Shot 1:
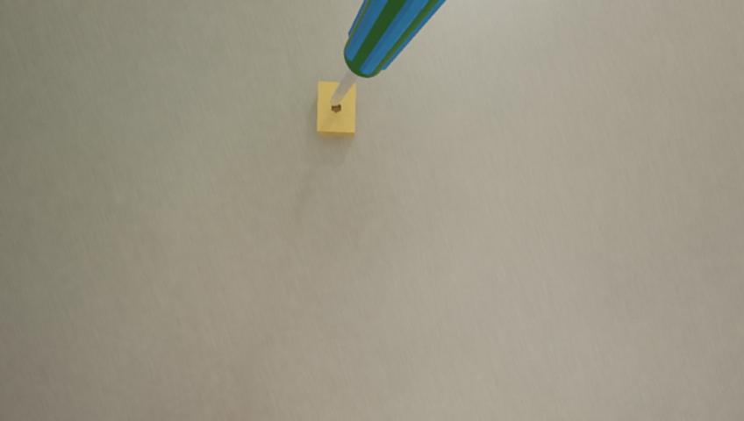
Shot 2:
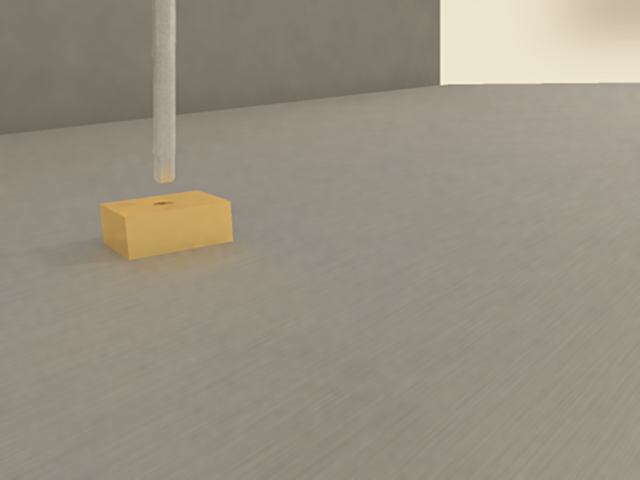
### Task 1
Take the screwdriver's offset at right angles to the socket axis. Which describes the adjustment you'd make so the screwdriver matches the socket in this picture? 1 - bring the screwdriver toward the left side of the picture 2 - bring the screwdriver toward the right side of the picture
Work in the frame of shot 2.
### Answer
1
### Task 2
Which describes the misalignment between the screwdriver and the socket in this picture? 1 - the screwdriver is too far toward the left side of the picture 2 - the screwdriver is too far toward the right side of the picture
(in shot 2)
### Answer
2
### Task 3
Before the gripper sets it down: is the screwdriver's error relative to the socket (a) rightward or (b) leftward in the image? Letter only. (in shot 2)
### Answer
a
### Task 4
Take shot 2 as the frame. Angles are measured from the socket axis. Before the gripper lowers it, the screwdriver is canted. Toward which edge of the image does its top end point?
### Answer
Right
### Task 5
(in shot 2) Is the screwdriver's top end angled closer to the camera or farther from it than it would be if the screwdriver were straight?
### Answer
It's angled closer to the camera.
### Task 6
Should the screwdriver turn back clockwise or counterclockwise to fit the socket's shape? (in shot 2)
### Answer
counterclockwise
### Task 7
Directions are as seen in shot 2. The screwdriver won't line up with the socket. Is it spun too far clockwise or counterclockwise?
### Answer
It's spun 15° too far clockwise.
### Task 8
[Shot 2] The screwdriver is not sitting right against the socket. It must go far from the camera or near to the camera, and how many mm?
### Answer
Near to the camera, by 1.6 mm.
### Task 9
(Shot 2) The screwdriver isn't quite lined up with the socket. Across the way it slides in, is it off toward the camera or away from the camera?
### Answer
away
